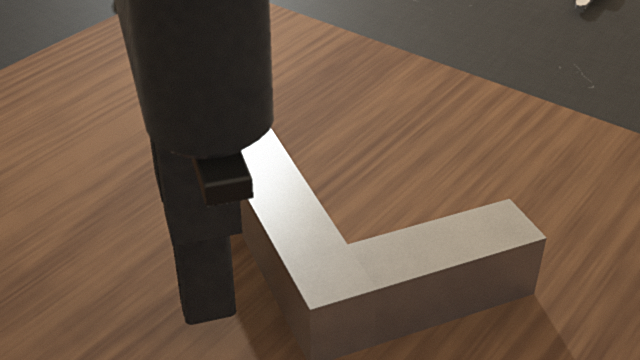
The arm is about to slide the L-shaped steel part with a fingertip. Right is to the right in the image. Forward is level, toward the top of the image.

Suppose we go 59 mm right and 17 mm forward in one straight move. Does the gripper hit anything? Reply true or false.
true
